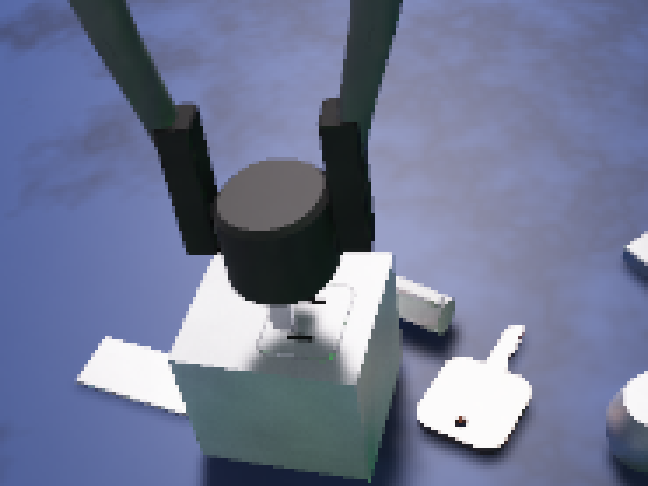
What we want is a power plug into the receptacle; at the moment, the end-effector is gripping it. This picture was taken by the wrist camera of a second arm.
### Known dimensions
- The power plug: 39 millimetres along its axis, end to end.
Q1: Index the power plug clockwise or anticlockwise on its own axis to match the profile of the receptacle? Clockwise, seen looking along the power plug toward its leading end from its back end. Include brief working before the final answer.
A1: Across its leading end, its midline runs from [284, 309] to [306, 314]
Matched to the receptacle, that would run from [283, 310] to [307, 312]
So it's rolled about 9° clockwise
=> anticlockwise

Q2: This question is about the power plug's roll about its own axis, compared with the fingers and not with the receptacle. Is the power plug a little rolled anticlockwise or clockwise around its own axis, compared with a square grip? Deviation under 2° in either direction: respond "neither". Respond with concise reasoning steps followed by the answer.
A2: Across its leading end, its midline runs from [284, 309] to [306, 314]
Square in the fingers, that would run from [283, 311] to [307, 311]
So it's rolled about 17° clockwise
=> clockwise

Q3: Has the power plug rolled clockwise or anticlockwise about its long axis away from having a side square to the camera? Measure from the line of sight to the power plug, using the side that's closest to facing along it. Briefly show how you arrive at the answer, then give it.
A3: Across its leading end, its midline runs from [284, 309] to [306, 314]
Square to the camera, that would run from [283, 314] to [307, 308]
So it's rolled about 33° clockwise
=> clockwise

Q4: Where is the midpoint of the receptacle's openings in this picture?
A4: [306, 318]

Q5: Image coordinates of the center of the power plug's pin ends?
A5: [295, 311]

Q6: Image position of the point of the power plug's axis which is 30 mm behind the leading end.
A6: [276, 221]

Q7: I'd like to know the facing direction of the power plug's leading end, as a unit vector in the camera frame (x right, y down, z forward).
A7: [0.07, 0.73, 0.68]

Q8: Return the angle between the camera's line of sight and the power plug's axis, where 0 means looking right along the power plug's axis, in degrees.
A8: 45°

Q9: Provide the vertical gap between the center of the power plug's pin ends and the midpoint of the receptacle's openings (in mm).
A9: 2.9 mm

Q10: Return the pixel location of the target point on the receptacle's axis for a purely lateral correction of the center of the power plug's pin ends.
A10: [305, 311]

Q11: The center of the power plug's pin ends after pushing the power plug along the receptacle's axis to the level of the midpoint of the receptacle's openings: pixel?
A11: [296, 319]
